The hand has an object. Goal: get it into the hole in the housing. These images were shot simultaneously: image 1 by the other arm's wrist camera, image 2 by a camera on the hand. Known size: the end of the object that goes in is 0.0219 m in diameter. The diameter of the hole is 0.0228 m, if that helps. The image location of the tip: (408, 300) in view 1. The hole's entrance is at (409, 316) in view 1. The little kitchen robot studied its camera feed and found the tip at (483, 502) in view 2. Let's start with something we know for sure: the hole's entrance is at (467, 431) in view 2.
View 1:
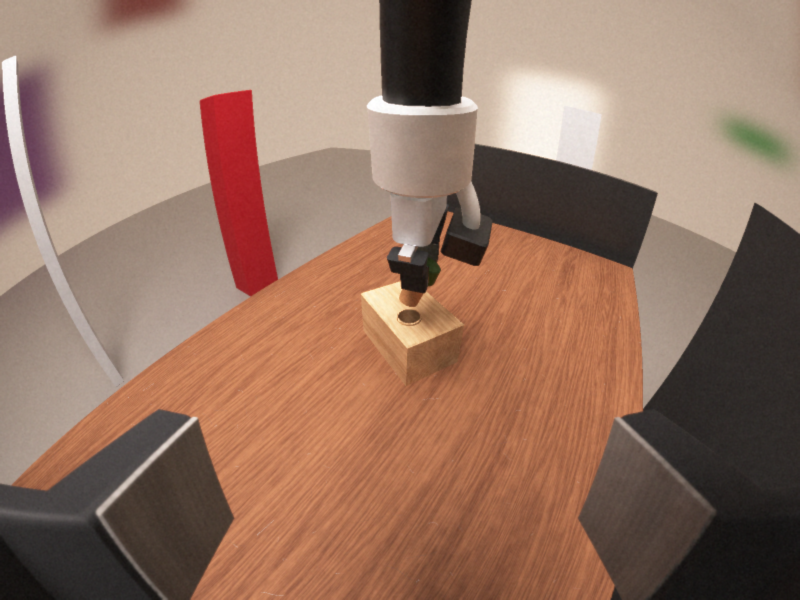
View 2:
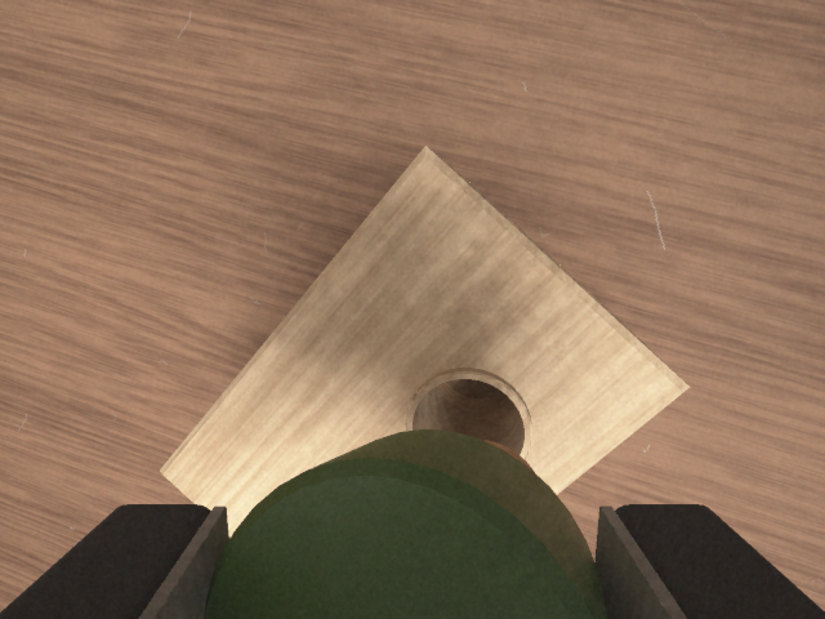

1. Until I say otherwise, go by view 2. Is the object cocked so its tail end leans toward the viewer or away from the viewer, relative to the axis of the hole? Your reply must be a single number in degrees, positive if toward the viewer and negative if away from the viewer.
18
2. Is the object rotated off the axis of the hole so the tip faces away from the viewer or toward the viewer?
away
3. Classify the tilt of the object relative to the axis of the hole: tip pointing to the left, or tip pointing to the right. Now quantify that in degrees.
right, 9 degrees
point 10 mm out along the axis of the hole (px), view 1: (409, 308)
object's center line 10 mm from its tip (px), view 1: (411, 292)
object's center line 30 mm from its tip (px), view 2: (432, 596)
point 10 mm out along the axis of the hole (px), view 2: (463, 458)
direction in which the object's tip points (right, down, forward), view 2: [0.30, 0.12, 0.95]
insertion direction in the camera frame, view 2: [0.18, -0.20, 0.96]
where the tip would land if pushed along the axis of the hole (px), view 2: (486, 435)
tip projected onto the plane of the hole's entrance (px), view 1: (407, 318)
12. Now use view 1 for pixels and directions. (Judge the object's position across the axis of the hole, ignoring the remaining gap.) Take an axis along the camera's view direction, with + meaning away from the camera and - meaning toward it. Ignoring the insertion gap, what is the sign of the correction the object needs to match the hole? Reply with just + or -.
+
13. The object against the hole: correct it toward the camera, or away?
away
